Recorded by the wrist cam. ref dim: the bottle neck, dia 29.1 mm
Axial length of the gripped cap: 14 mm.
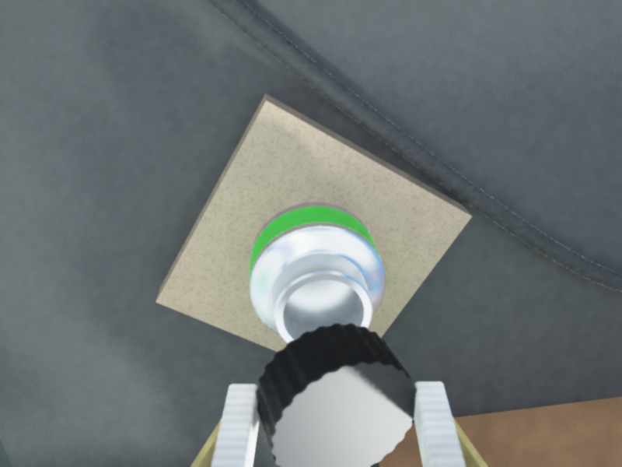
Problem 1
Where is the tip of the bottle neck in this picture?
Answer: [323, 315]
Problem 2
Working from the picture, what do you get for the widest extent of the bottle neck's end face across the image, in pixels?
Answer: 96
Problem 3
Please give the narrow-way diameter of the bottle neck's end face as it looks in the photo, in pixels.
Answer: 79
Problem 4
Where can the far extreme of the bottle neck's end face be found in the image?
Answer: [330, 353]
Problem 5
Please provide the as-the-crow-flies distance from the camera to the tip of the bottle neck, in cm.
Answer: 15.9 cm
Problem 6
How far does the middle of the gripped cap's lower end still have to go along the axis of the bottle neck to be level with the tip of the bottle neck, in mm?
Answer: 26.5 mm
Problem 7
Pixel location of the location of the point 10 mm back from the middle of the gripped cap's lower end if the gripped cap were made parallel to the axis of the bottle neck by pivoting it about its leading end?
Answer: [330, 412]
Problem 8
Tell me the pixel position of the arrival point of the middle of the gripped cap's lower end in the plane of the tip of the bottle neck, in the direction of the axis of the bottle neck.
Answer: [315, 320]
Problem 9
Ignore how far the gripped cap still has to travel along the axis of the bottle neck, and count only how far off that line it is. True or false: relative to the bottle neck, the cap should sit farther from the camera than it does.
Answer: False
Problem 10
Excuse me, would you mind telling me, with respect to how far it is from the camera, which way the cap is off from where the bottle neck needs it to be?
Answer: Too far from the camera
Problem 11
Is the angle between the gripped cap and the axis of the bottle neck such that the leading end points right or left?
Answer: left
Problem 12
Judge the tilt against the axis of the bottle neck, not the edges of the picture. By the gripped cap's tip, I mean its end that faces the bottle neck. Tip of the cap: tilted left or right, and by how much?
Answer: Left by 14°
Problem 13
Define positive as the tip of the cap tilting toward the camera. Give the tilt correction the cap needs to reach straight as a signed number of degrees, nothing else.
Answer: -4
